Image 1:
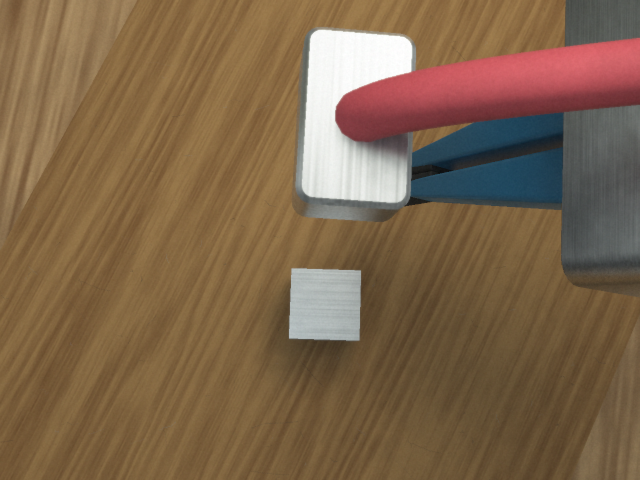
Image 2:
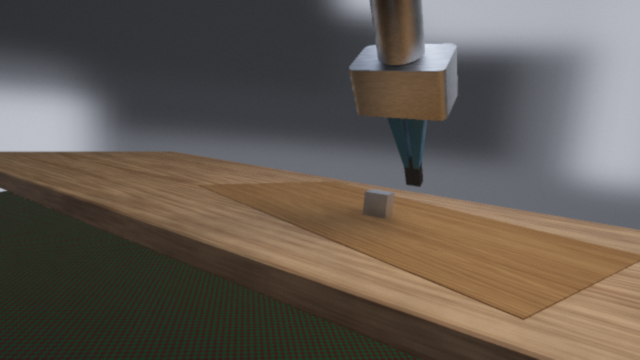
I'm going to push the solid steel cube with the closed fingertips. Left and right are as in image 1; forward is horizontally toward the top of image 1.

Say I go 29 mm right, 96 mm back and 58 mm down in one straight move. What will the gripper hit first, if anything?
The table
